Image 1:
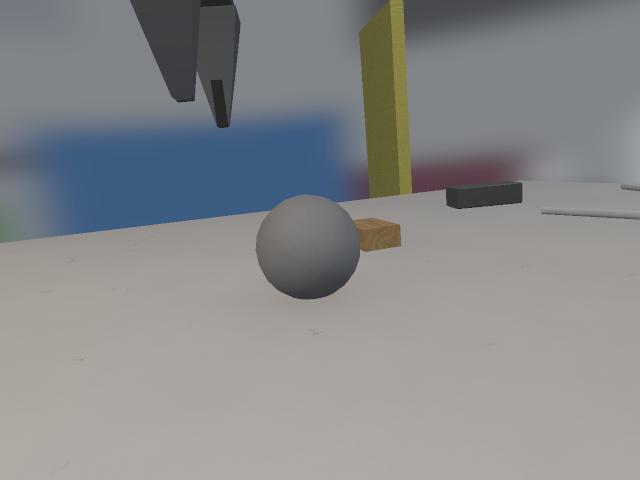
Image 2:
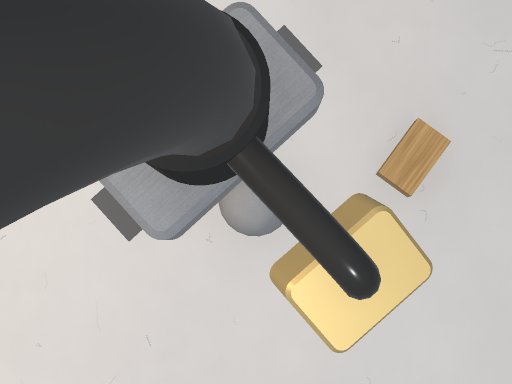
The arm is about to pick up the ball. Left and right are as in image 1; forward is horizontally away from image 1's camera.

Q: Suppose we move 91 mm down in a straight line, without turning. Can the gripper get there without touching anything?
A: No.
